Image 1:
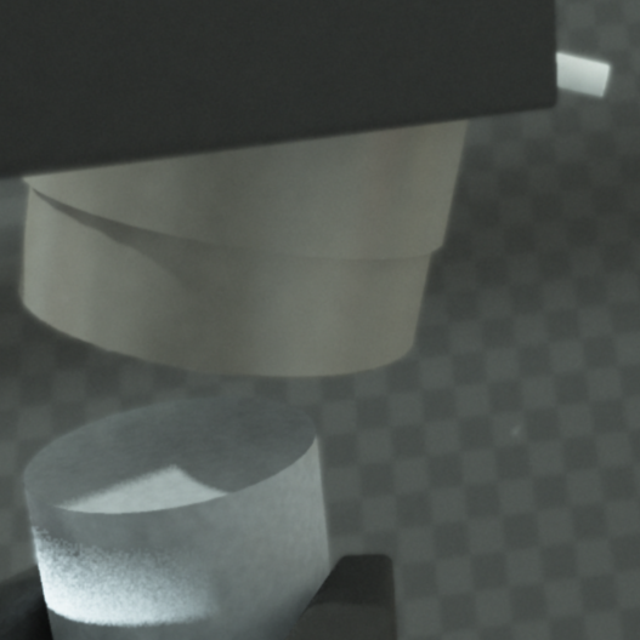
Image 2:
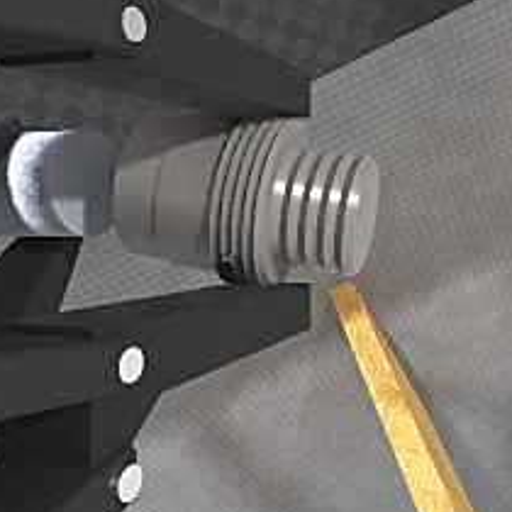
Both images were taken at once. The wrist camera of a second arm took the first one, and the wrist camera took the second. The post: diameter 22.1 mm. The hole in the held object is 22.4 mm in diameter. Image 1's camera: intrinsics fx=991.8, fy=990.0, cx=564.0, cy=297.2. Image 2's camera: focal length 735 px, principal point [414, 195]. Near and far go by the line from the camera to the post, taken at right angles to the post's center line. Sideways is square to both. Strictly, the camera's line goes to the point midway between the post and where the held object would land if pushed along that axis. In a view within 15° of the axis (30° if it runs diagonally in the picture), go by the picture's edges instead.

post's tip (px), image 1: [176, 447]
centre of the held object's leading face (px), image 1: [228, 310]
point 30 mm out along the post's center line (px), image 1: [121, 66]
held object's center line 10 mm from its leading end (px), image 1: [247, 192]
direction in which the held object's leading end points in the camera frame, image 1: [-0.23, 0.95, 0.22]
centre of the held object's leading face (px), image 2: [150, 182]
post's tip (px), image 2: [90, 183]
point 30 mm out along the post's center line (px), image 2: [216, 181]
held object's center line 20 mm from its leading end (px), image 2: [242, 197]
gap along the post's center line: 10.0 mm
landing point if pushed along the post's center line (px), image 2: [111, 183]
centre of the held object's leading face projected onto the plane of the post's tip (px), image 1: [242, 423]
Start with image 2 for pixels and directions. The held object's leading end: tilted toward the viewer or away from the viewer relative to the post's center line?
toward
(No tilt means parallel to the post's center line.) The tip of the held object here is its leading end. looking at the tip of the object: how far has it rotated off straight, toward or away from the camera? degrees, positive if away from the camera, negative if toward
-11°
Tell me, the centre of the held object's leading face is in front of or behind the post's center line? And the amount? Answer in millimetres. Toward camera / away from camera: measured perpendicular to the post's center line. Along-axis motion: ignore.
behind, 6.1 mm
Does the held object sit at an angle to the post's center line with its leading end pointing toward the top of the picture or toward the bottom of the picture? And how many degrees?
up, 9°
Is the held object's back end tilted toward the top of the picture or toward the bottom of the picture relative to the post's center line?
down
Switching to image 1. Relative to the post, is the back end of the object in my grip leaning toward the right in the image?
Yes
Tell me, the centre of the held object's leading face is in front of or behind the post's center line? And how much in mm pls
behind, 2.9 mm
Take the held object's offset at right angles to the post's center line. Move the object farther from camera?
No
